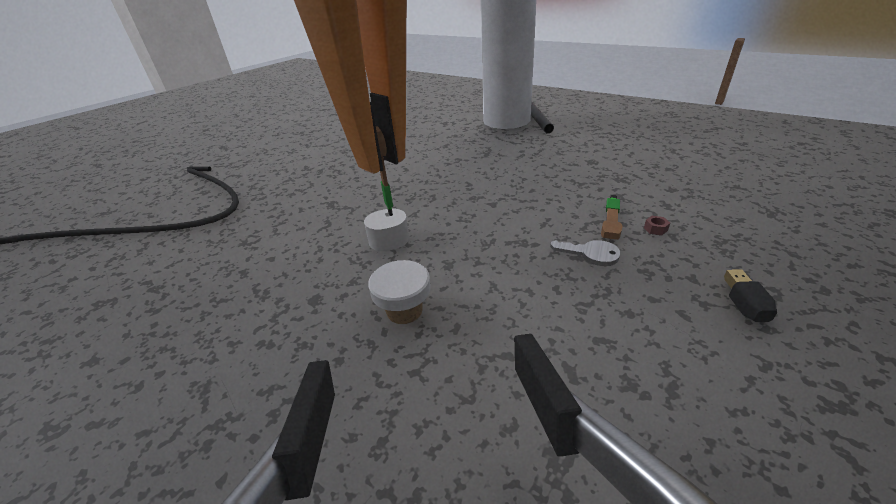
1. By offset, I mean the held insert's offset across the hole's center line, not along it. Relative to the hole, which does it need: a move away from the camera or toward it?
away
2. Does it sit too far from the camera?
No.
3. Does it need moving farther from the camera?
Yes.
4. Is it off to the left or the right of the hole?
right
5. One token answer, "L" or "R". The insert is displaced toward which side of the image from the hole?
R
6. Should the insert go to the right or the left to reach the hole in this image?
The left
